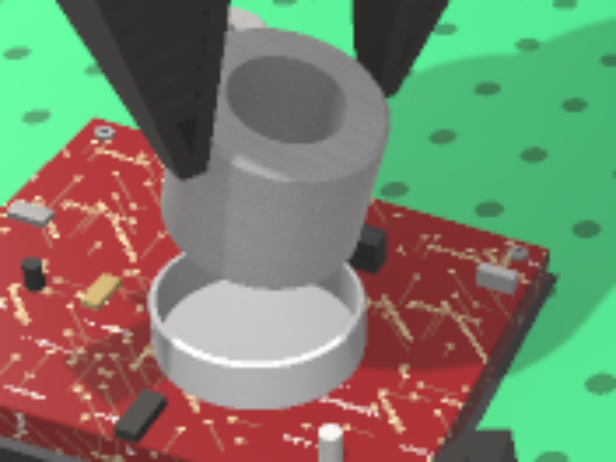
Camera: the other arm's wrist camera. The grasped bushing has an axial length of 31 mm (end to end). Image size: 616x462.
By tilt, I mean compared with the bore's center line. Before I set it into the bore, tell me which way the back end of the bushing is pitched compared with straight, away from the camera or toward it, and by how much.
Toward the camera by 13°
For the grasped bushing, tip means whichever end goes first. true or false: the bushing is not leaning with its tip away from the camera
false
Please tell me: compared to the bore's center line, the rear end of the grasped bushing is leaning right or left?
right
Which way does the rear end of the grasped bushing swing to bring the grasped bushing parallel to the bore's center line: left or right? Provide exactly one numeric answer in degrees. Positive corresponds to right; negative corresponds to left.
-9
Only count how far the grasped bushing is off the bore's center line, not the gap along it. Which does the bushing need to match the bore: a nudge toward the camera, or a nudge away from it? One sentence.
It needs a nudge away from the camera.
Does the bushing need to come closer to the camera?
No.
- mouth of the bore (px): x=259, y=296
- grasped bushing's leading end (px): x=262, y=213
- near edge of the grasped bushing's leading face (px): x=263, y=289
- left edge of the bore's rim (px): x=155, y=299
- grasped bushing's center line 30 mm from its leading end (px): x=286, y=103
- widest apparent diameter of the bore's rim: 203 px
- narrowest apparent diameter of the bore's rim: 126 px
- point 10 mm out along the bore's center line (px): x=256, y=257
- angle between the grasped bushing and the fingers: 11°
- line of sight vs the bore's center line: 49°
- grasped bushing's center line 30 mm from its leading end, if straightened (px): x=255, y=74
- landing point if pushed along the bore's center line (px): x=268, y=314
